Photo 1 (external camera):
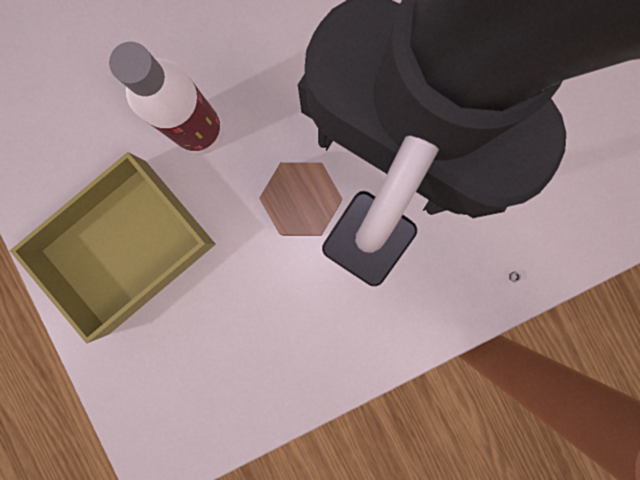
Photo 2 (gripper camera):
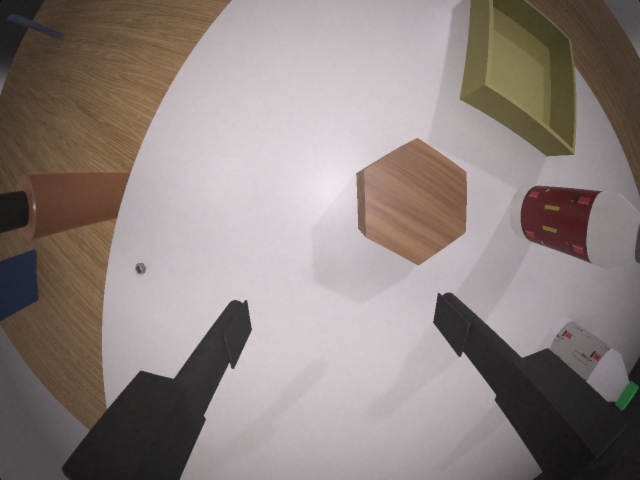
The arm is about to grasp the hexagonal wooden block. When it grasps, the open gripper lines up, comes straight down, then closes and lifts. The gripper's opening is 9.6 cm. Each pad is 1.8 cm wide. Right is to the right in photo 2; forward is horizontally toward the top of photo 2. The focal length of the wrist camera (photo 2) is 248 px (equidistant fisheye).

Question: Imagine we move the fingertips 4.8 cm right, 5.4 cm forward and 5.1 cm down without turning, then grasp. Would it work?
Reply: Yes.

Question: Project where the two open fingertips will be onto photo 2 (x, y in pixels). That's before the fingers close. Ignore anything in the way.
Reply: (340, 200) and (470, 202)

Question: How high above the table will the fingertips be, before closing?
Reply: 1.7 cm

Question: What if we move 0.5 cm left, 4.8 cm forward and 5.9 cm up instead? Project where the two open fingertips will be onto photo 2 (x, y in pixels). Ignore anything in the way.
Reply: (152, 253) and (527, 242)

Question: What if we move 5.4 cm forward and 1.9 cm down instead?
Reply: (252, 203) and (431, 200)

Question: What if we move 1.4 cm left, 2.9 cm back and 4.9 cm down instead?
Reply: (253, 316) and (384, 313)

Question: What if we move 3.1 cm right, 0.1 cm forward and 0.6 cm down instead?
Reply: (310, 310) and (475, 297)

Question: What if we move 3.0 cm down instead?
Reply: (262, 291) and (416, 286)

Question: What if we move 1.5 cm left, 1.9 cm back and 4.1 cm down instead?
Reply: (247, 309) and (386, 307)

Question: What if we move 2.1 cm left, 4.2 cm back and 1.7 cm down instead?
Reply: (233, 356) and (382, 356)

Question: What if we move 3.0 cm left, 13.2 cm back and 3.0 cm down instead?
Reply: (247, 418) and (354, 421)
